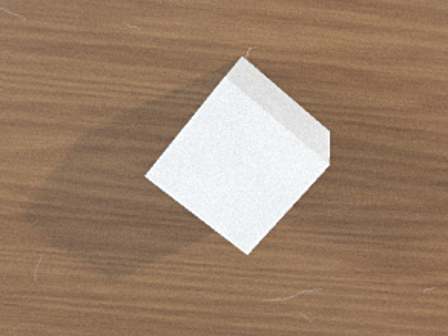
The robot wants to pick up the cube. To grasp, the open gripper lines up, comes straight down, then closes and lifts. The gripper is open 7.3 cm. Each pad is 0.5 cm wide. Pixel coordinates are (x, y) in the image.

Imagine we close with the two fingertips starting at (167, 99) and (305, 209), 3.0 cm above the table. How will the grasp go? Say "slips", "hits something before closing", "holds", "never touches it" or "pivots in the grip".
holds
